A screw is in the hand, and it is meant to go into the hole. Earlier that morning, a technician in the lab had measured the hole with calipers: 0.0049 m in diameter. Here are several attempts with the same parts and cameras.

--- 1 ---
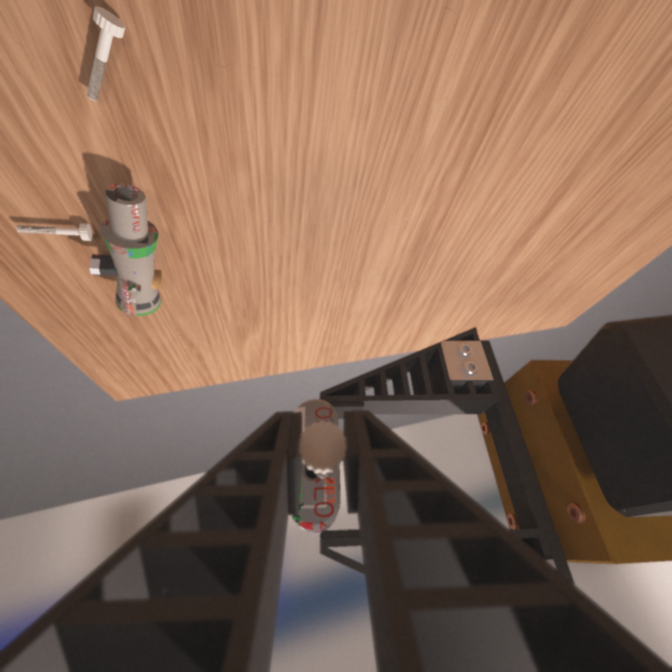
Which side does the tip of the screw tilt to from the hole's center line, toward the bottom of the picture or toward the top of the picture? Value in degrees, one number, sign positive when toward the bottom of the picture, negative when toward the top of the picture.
-2
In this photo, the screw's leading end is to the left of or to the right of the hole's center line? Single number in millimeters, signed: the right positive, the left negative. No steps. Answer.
+3
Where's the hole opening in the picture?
[312, 469]
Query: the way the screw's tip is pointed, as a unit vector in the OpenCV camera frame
[-0.04, 0.52, 0.85]
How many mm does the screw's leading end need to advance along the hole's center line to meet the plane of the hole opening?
Unclear from nearly end-on: roughly 0 to 4 mm. A side view would settle it.

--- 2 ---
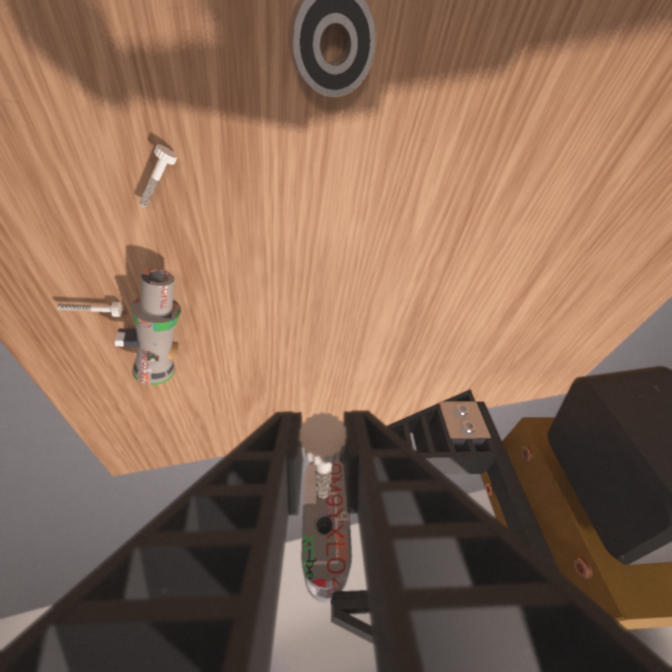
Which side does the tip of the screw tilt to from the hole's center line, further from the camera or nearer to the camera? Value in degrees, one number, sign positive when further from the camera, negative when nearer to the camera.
+3
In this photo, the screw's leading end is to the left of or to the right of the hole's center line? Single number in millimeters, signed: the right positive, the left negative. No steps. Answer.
0
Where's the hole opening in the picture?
[324, 524]
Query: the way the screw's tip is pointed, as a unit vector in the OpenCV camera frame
[-0.03, 0.69, 0.72]
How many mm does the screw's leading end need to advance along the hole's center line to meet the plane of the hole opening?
18 mm

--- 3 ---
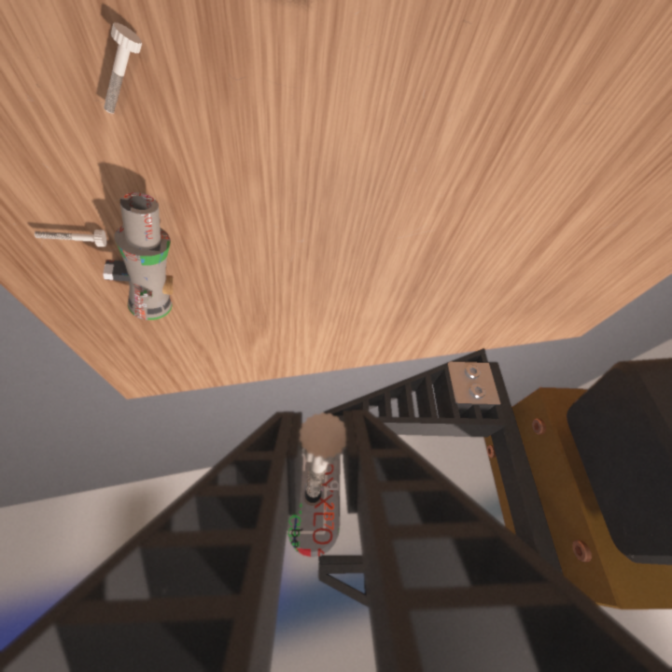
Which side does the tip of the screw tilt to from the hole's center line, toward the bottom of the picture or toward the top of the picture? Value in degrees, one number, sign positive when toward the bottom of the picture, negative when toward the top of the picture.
+10
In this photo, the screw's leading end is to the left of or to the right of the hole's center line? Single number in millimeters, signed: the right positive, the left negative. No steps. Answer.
0
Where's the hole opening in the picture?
[313, 493]
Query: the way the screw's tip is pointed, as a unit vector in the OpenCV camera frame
[-0.12, 0.68, 0.72]
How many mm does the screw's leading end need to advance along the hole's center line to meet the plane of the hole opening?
Unclear from nearly end-on: roughly 0 to 9 mm. A side view would settle it.

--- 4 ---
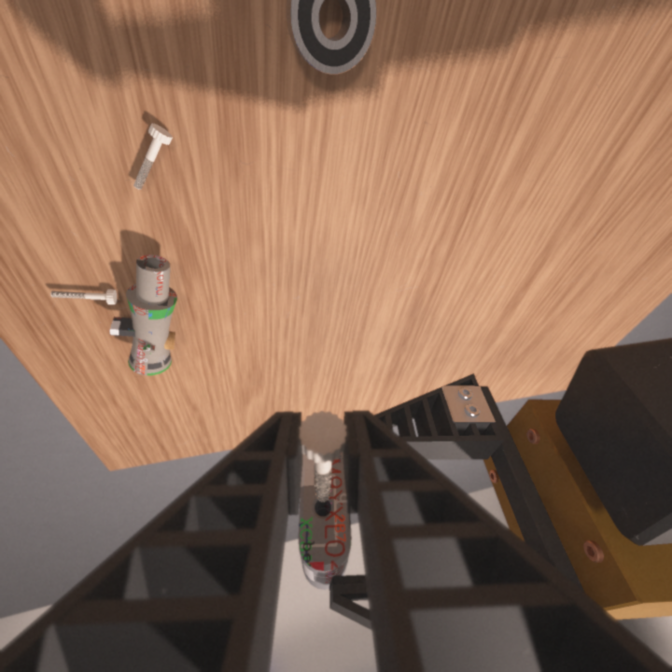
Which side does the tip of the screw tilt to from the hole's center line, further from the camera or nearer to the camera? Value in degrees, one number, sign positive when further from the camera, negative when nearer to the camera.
0
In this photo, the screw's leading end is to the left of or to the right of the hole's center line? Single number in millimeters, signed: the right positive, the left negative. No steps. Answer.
0
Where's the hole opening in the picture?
[323, 506]
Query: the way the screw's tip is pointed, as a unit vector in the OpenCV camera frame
[-0.03, 0.72, 0.69]
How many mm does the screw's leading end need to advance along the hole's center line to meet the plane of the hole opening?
9 mm

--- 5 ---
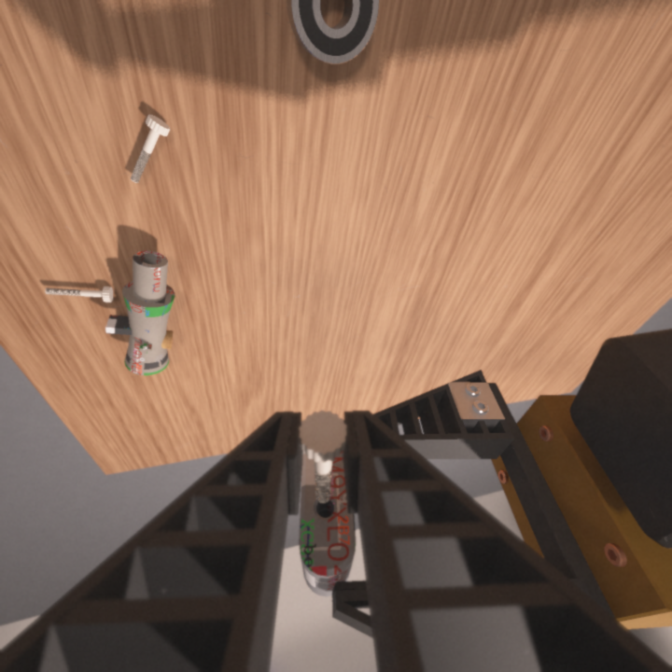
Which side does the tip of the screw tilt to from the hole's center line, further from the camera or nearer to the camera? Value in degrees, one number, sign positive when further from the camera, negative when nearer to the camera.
0
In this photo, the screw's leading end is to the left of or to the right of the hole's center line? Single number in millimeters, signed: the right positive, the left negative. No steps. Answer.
-1
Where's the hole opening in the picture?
[325, 507]
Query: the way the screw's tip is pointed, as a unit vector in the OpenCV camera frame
[-0.03, 0.73, 0.68]
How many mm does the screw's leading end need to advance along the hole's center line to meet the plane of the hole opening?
3 mm
